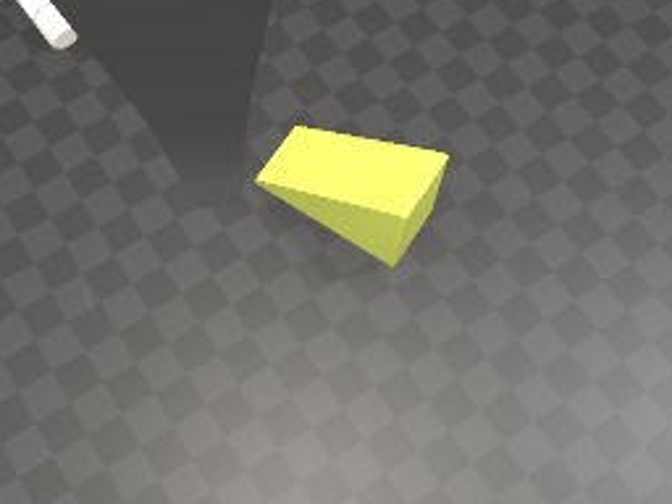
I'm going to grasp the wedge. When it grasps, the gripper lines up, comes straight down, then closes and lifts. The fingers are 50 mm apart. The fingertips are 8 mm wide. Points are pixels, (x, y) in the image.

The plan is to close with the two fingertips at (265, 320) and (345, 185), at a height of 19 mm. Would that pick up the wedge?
No
